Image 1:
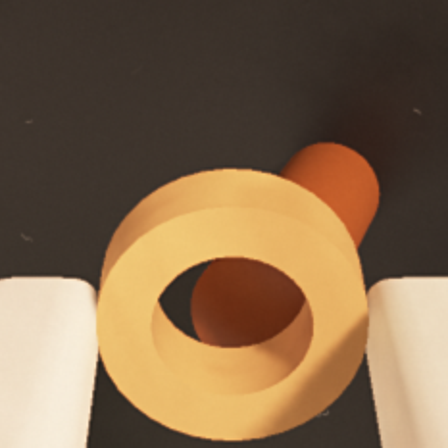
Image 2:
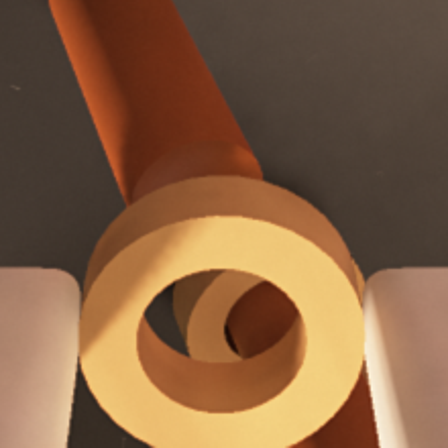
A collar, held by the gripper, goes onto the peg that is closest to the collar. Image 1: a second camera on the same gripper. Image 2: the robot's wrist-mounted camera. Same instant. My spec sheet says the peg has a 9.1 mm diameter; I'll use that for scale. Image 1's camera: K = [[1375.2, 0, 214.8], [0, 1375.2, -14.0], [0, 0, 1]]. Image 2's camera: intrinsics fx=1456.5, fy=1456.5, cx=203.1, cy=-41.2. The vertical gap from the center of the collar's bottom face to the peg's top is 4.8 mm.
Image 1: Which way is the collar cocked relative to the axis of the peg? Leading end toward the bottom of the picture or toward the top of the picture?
up

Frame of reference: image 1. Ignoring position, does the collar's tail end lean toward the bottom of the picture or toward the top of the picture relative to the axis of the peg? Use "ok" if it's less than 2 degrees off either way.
down

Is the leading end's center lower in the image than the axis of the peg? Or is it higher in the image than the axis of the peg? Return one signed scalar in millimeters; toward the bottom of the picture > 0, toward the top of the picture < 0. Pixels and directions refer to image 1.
-4

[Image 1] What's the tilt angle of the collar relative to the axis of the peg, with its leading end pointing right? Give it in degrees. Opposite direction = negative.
-16.0

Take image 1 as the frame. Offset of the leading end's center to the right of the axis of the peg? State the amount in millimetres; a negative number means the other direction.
0

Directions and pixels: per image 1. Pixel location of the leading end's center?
x=231, y=282

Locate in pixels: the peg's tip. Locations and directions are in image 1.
x=251, y=314

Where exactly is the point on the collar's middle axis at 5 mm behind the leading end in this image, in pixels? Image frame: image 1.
x=232, y=324

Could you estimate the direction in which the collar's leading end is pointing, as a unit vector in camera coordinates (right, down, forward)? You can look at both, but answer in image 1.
[0.00, -0.34, 0.94]

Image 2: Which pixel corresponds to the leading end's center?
x=220, y=294

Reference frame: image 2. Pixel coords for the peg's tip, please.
x=197, y=197

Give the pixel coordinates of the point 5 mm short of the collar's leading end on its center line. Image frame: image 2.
x=221, y=339

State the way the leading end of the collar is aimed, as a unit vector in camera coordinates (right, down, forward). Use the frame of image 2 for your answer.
[0.00, -0.34, 0.94]

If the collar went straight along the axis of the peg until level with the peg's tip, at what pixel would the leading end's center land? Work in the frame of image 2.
x=200, y=247

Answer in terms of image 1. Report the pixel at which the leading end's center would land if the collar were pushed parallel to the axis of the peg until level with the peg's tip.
x=249, y=257

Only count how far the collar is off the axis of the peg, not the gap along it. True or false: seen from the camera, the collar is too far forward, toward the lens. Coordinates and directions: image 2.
False

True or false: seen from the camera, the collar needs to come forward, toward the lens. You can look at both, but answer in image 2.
True
